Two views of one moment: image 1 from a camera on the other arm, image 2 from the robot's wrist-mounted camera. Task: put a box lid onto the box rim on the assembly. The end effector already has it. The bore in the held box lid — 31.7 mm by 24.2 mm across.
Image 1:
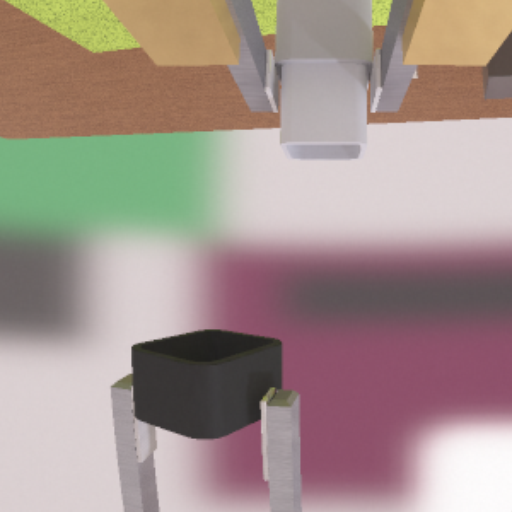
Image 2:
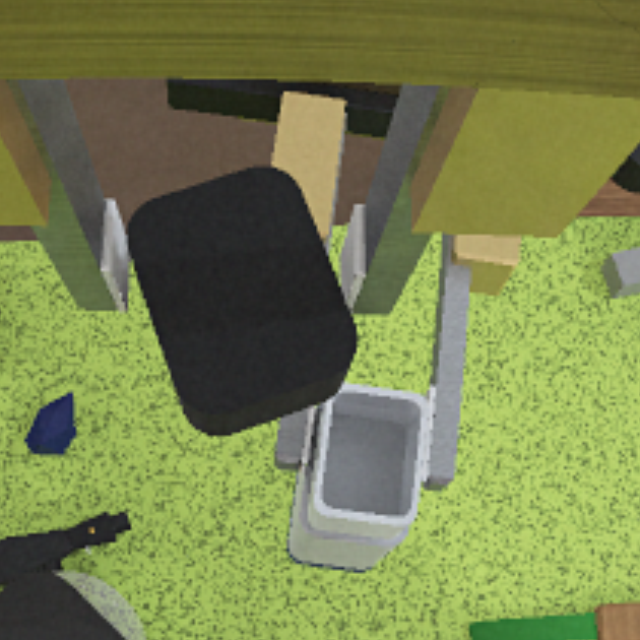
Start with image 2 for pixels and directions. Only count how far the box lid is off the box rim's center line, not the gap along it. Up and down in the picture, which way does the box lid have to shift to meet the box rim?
Down

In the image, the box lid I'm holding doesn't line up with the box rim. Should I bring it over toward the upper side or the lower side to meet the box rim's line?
lower

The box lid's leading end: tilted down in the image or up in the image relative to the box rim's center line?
Up

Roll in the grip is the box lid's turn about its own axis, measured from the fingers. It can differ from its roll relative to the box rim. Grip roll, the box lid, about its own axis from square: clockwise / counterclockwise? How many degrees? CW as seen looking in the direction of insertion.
Counterclockwise, 21°

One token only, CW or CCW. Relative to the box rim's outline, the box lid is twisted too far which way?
CCW

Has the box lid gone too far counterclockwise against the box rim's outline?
Yes

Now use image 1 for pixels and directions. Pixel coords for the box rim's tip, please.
[324, 152]

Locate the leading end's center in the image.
[208, 344]

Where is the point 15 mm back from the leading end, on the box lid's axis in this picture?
[209, 397]

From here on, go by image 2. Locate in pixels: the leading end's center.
[240, 320]

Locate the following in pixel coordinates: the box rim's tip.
[372, 453]

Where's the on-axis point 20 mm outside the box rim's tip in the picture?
[385, 431]

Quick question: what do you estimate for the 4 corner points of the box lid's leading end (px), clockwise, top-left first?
[128, 252], [283, 201], [357, 390], [195, 447]

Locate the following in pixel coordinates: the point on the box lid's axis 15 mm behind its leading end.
[240, 293]

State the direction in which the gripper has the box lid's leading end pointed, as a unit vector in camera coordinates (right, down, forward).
[-0.01, 0.27, 0.96]

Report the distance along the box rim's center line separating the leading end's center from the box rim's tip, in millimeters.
52.8 mm

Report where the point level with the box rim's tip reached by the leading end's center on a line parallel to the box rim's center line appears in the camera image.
[239, 402]

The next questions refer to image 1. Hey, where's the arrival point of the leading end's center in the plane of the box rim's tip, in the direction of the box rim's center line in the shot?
[211, 147]
